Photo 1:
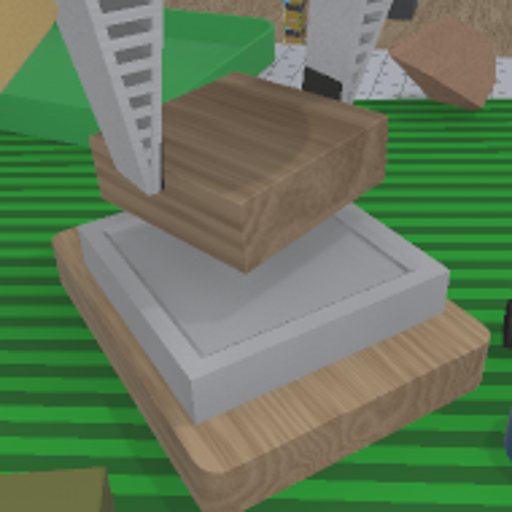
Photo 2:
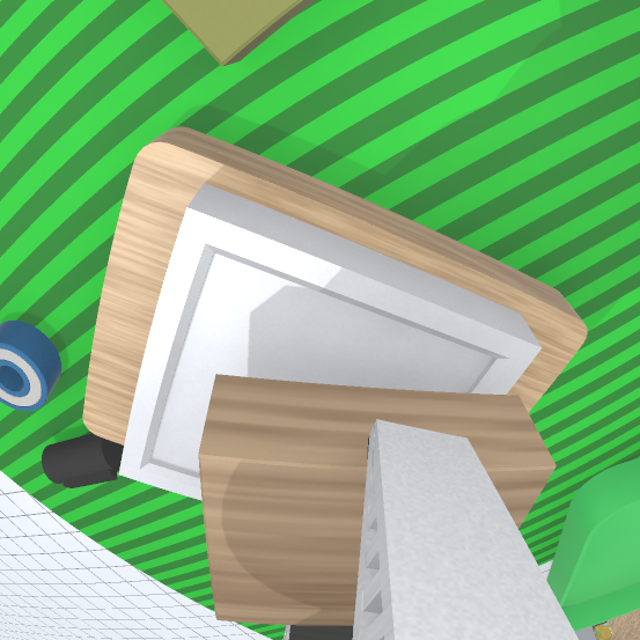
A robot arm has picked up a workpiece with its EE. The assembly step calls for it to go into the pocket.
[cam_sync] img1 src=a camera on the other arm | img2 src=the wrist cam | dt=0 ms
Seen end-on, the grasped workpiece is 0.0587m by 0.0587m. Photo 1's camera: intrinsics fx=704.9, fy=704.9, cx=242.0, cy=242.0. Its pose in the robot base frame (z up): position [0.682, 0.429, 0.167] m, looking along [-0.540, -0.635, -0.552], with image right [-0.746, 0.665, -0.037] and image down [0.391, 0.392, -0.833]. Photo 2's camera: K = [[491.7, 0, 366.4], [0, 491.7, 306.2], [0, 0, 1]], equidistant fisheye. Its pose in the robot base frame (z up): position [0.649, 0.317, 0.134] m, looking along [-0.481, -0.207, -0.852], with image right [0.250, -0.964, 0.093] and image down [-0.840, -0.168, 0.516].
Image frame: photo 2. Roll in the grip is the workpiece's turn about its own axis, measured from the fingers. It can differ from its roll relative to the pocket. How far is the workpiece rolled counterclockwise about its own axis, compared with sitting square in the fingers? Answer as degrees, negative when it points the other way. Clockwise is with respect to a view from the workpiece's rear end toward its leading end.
7
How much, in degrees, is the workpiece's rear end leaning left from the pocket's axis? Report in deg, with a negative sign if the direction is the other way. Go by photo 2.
-1
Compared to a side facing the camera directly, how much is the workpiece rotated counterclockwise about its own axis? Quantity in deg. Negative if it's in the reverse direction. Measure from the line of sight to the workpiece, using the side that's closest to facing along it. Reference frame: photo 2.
-13
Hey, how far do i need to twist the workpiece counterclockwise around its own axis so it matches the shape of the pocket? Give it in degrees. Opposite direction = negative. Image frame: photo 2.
-16
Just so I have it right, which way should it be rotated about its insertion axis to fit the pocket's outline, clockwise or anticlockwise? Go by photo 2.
Clockwise
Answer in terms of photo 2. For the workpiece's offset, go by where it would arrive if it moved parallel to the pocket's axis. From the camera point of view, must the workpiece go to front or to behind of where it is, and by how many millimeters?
To front, 9.5 mm
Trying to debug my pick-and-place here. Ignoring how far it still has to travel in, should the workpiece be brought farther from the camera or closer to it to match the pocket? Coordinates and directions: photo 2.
Closer
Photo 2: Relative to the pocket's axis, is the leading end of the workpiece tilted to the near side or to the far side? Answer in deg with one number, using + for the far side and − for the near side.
2
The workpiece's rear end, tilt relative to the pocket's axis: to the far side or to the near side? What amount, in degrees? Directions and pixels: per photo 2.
2° to the near side
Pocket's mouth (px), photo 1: [251, 246]
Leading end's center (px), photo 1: [242, 189]
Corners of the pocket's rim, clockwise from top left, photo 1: [108, 229], [284, 174], [411, 265], [204, 350]
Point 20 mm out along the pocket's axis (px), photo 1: [249, 185]
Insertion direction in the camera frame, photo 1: [0.04, 0.83, 0.55]
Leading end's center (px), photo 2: [351, 488]
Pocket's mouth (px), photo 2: [307, 424]
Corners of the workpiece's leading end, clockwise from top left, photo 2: [216, 372], [518, 394], [440, 555], [222, 550]
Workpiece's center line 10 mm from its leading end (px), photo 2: [356, 524]
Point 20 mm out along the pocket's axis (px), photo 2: [307, 495]
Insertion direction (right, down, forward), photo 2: [-0.09, -0.52, 0.85]
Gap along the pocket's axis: 11.4 mm
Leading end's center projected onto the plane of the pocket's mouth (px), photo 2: [348, 451]
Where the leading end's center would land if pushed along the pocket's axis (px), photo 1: [244, 222]
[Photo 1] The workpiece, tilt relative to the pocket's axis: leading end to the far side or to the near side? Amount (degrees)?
1° to the far side
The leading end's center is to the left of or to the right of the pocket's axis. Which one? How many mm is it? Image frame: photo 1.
2.0 mm left
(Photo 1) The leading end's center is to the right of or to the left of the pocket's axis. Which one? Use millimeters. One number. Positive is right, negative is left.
-2.0
